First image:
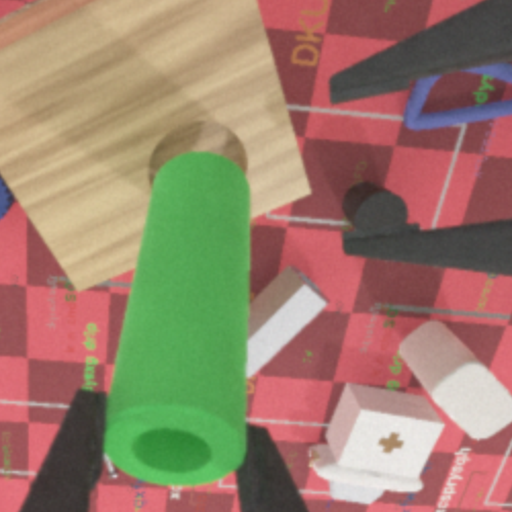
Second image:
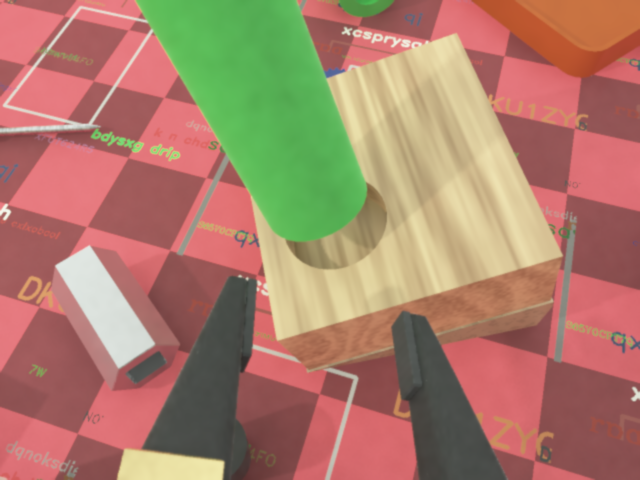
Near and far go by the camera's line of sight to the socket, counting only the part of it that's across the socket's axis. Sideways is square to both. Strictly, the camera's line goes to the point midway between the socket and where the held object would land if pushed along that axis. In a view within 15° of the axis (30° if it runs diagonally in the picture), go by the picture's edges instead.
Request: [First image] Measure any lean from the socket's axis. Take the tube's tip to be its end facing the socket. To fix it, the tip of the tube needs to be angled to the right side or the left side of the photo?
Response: It needs to be angled to the left side.

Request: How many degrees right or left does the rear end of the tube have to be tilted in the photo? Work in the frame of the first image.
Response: 14° right.

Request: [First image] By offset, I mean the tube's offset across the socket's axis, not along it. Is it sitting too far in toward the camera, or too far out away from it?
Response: Too far out away from it

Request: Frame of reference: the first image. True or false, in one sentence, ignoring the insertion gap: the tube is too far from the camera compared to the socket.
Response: True, it is too far from the camera.

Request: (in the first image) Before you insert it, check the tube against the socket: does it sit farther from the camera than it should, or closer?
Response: Farther

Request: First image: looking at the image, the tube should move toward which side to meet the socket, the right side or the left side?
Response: the right side

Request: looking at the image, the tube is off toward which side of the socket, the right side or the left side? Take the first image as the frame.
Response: the left side

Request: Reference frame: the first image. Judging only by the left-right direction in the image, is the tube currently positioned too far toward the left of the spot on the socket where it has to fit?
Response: Yes

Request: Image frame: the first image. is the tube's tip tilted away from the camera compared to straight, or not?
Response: no
